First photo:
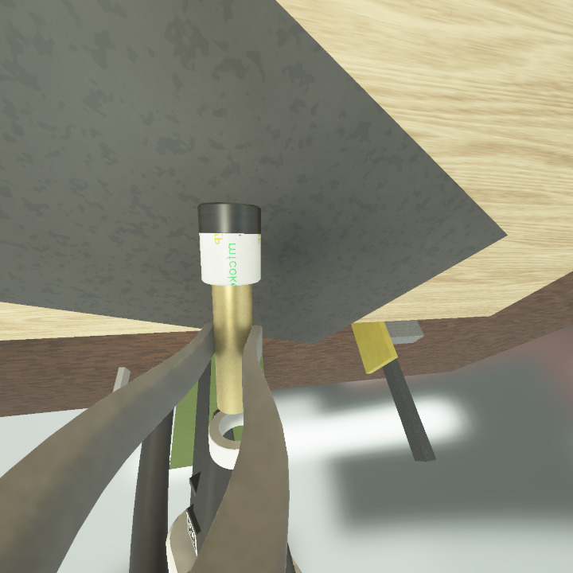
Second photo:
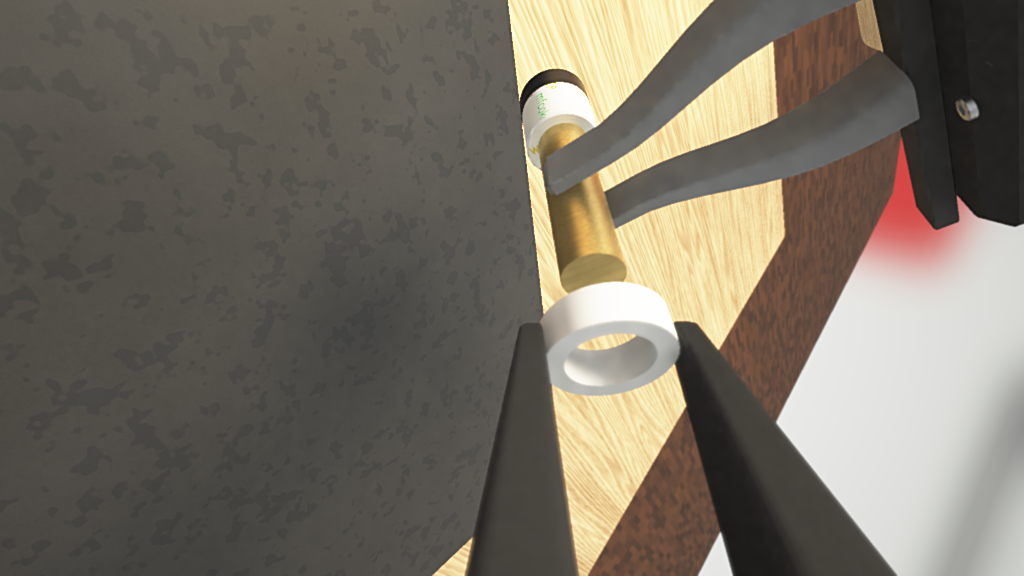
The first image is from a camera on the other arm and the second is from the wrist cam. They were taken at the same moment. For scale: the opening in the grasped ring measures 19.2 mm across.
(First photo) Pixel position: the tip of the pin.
(235, 401)
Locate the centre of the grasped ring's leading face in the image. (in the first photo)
(240, 423)
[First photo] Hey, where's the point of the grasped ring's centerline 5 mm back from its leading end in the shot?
(240, 432)
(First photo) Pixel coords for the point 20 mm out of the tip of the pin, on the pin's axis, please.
(236, 439)
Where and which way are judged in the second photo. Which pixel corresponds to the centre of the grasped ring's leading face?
(602, 324)
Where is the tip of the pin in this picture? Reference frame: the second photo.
(593, 277)
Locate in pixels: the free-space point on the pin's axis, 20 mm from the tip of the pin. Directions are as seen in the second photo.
(609, 348)
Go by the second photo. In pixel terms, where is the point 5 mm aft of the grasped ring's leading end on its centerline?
(606, 343)
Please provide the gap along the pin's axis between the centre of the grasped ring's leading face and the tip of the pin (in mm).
12 mm
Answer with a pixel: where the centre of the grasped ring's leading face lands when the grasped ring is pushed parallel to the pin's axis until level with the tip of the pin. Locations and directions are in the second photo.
(592, 283)
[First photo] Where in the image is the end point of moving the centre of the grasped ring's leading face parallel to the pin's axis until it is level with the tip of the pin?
(239, 399)
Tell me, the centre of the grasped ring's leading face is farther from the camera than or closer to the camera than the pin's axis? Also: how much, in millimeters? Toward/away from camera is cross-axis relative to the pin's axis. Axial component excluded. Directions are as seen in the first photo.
Farther, 1 mm
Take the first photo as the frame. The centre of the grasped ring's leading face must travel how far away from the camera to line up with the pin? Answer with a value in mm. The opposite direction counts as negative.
-1
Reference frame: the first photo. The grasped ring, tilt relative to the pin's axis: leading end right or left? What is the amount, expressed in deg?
0 degrees
